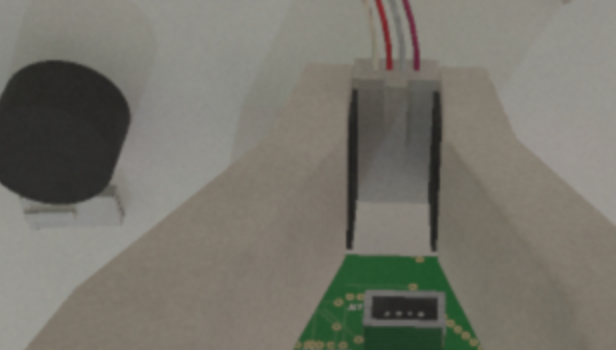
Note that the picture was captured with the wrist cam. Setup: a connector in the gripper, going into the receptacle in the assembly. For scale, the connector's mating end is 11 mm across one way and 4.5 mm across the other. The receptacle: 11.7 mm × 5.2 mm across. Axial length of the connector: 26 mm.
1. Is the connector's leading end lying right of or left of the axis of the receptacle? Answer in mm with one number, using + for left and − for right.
2.6
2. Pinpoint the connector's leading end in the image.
(393, 194)
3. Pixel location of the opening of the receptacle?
(404, 308)
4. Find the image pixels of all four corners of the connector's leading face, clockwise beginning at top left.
(359, 183), (427, 185), (427, 205), (358, 203)
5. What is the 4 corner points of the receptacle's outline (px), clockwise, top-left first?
(371, 295), (437, 297), (438, 320), (370, 319)
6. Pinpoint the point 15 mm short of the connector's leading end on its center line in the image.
(394, 123)
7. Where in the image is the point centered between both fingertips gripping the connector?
(394, 122)
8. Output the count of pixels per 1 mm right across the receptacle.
5.7
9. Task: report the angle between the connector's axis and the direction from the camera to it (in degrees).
45
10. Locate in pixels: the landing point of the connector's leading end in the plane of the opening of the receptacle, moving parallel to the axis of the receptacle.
(390, 304)
